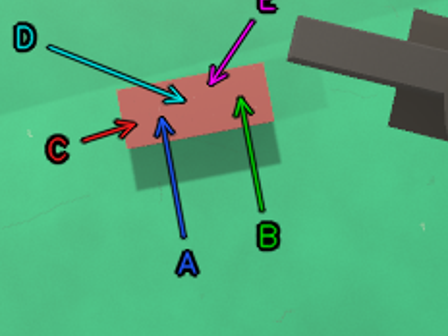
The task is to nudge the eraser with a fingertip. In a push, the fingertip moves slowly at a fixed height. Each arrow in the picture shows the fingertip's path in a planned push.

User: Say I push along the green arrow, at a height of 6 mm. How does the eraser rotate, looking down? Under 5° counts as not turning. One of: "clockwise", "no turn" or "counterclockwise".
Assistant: counterclockwise
